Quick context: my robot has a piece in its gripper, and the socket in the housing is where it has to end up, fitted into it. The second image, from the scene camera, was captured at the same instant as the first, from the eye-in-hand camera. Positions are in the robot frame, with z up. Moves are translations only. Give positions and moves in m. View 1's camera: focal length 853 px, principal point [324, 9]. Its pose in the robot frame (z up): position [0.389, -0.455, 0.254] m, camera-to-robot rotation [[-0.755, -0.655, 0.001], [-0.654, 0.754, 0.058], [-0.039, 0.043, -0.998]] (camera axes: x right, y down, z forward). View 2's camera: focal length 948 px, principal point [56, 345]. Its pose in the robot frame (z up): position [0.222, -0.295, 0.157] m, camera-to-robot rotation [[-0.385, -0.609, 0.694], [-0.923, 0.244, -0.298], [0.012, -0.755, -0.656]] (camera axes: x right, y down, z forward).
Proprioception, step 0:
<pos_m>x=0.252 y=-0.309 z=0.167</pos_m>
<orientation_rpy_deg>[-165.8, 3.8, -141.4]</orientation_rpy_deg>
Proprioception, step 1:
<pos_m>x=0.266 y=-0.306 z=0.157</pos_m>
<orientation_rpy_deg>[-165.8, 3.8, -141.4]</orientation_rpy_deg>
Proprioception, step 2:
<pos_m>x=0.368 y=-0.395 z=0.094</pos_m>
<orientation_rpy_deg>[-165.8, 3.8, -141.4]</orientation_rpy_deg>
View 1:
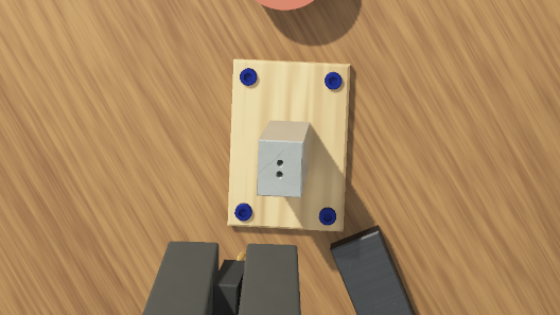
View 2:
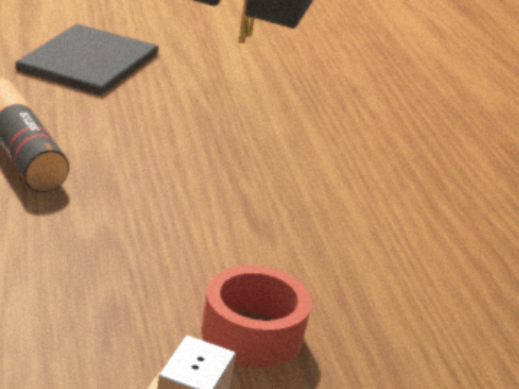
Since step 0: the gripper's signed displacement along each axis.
x=0.116 y=-0.086 z=-0.073

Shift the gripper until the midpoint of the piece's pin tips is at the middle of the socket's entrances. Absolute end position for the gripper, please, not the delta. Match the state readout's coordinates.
x=0.368 y=-0.395 z=0.011
